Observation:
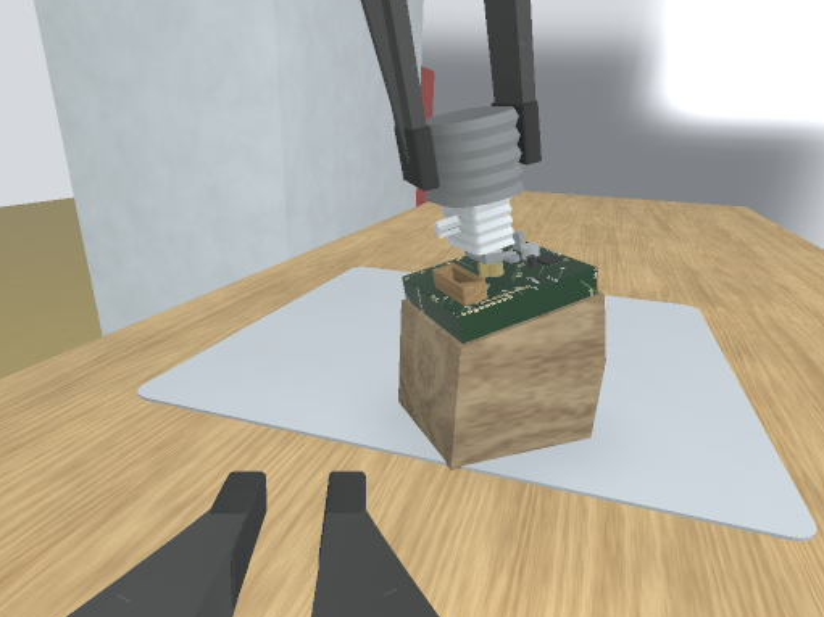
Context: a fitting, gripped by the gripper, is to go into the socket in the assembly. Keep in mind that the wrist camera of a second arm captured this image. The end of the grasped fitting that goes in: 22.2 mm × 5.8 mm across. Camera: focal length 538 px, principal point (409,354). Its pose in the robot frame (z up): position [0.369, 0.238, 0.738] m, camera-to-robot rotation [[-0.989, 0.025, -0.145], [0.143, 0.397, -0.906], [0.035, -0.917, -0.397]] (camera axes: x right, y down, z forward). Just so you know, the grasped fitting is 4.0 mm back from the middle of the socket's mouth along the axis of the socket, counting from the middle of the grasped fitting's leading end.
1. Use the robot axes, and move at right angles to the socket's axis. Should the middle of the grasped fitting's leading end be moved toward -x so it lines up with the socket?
No
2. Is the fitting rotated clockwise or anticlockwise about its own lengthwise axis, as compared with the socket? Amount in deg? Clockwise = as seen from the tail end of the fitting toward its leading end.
2 degrees anticlockwise
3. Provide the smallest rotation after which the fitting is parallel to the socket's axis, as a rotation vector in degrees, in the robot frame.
[0, 0, 0]
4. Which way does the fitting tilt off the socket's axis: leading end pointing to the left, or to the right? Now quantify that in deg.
0 degrees
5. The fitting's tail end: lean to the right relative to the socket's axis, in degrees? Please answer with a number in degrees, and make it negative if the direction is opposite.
0
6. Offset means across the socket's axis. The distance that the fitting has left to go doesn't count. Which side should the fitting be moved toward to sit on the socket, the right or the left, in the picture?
left
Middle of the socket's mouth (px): (457,274)
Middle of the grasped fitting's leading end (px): (481,258)
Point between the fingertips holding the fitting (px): (470,171)
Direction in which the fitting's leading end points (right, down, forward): [0.18, 0.86, 0.48]
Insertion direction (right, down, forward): [0.19, 0.86, 0.47]
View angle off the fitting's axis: 70 degrees
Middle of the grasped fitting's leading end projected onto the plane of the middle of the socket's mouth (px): (482,267)
